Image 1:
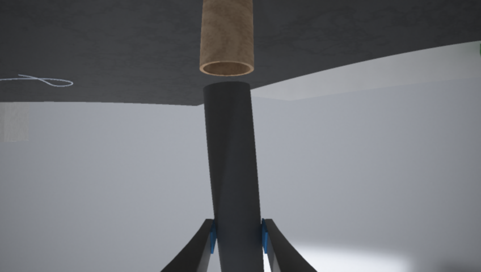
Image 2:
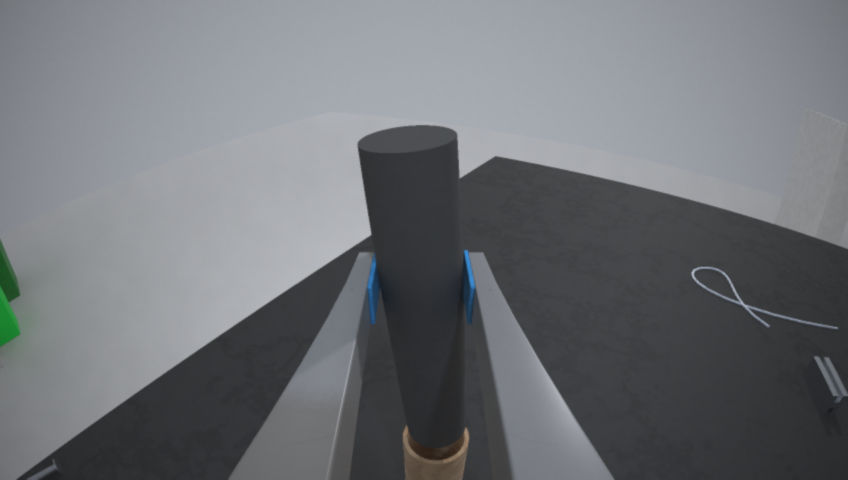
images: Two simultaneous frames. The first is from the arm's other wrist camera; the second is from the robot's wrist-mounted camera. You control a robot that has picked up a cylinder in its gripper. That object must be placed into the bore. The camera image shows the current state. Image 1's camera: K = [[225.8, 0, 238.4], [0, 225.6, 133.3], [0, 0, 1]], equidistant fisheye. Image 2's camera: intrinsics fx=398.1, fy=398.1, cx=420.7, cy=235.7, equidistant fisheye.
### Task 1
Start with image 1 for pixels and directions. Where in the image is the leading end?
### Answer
[226, 87]
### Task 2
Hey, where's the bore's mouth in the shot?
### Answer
[226, 69]
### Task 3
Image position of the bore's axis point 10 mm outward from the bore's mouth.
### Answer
[226, 86]
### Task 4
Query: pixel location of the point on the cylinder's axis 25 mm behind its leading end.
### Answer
[230, 133]
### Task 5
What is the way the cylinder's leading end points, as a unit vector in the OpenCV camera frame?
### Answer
[-0.08, -1.00, 0.03]
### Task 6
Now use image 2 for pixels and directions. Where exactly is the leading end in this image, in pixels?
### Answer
[436, 423]
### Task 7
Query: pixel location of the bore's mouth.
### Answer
[436, 436]
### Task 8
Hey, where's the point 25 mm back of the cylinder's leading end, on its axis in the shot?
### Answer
[433, 389]
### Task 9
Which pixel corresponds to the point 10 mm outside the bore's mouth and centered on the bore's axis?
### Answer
[436, 424]
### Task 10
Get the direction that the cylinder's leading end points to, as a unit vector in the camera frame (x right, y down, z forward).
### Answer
[0.08, 0.87, 0.49]
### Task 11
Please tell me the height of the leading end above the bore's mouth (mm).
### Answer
10.5
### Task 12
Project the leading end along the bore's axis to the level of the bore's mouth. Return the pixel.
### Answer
[436, 436]
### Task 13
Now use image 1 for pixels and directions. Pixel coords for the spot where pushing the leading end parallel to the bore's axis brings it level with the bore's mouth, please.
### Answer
[226, 69]
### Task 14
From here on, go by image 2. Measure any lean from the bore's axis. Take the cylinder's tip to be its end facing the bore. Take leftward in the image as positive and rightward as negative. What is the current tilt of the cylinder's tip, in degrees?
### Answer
-5°
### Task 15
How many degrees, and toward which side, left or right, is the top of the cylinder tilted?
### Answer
5 degrees, left
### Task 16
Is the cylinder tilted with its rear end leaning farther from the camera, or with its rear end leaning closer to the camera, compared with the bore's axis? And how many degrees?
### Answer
2° closer
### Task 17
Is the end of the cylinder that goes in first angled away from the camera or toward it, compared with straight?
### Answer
away
